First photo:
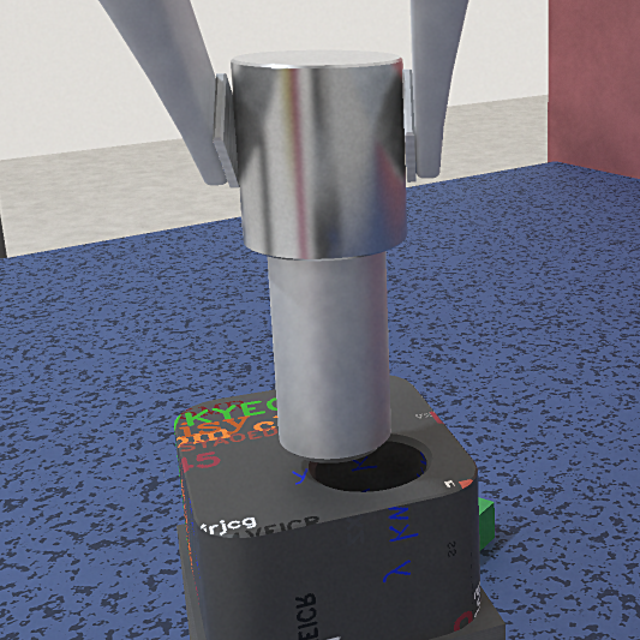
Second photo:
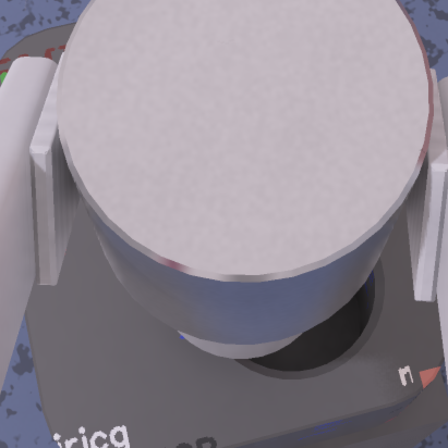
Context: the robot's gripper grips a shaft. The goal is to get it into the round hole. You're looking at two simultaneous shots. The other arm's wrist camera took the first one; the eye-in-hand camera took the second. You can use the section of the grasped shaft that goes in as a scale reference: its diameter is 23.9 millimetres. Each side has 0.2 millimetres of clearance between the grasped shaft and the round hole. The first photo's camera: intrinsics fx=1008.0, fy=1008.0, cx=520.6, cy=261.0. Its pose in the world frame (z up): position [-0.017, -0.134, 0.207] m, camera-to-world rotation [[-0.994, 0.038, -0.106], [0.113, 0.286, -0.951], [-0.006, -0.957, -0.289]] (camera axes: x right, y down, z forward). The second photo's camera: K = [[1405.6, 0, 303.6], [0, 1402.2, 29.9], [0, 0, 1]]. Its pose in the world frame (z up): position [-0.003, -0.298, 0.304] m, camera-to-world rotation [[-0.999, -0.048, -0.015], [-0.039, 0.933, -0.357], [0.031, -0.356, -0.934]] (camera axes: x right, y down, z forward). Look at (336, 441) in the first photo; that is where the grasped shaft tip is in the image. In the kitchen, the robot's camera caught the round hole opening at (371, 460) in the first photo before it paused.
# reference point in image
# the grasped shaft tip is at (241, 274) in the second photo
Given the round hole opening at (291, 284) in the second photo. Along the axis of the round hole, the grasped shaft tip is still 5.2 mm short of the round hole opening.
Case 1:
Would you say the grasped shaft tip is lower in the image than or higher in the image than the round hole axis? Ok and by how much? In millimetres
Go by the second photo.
0 mm

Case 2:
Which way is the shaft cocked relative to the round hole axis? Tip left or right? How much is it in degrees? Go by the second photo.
1 deg left

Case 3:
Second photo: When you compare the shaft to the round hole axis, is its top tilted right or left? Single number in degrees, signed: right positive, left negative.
1
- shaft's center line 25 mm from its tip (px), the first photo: (331, 333)
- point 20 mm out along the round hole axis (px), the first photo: (366, 376)
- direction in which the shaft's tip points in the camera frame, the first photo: [-0.01, 0.96, 0.29]
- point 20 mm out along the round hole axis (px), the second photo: (295, 256)
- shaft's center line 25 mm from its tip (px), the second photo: (242, 236)
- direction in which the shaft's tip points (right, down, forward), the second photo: [-0.05, 0.36, 0.93]
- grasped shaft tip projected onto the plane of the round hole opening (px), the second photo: (241, 281)
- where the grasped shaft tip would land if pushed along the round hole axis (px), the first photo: (337, 462)

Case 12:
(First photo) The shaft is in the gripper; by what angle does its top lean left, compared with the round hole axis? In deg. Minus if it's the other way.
-1

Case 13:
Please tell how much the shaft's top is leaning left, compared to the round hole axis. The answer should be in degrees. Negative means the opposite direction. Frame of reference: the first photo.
-1
